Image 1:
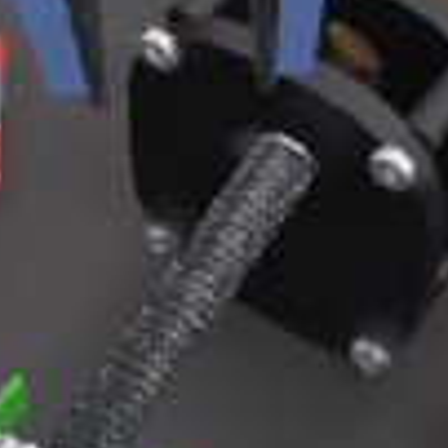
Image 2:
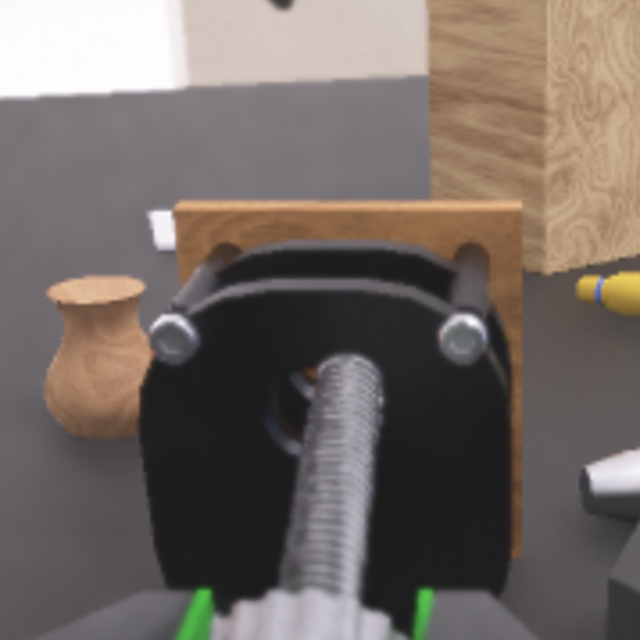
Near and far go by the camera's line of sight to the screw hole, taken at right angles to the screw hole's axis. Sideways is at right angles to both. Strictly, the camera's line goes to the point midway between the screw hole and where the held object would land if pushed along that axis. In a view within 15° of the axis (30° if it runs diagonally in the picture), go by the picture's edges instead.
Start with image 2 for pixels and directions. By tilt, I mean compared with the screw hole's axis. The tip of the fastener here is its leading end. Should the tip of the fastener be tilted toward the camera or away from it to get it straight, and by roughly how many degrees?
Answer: Away from the camera, 11°
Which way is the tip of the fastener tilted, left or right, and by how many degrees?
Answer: Left, 5 degrees
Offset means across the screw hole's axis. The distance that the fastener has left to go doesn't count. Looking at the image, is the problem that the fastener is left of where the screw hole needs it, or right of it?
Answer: It's right of it.
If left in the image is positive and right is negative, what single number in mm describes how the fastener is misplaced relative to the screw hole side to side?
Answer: -2.9 mm
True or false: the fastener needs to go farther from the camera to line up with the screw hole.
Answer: True
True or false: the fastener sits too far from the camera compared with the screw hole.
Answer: False
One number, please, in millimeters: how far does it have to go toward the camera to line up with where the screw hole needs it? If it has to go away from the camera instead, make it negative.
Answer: -5.7 mm
